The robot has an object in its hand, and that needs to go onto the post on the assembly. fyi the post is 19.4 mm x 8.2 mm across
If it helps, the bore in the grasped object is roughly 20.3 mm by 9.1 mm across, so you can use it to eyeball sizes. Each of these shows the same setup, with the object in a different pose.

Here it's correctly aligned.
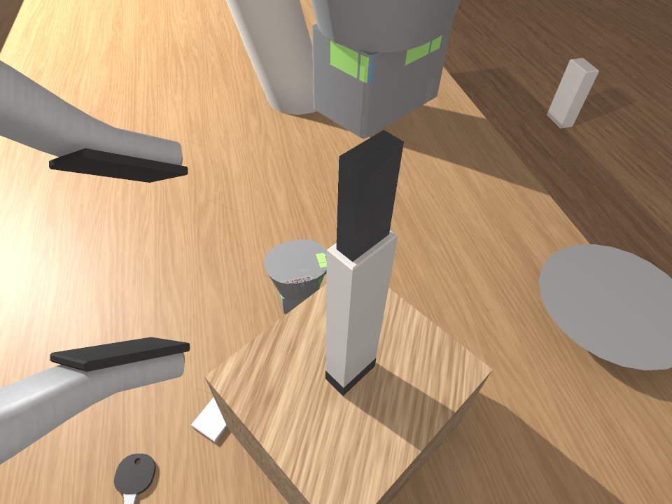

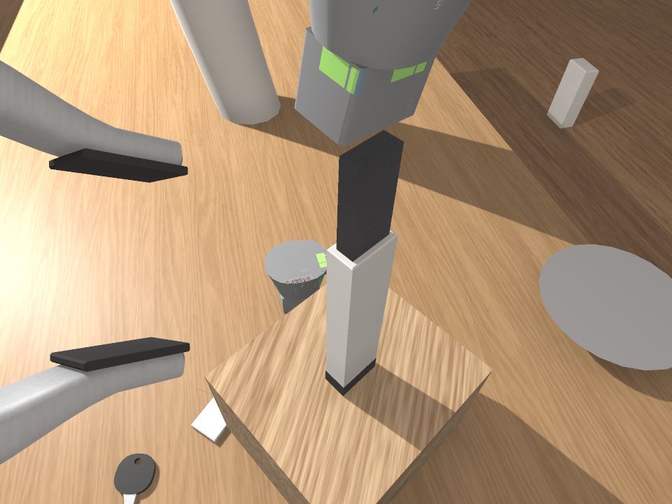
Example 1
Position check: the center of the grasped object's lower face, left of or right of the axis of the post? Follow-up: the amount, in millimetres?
left, 5.4 mm
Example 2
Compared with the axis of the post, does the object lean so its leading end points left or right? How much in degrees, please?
left, 10 deg
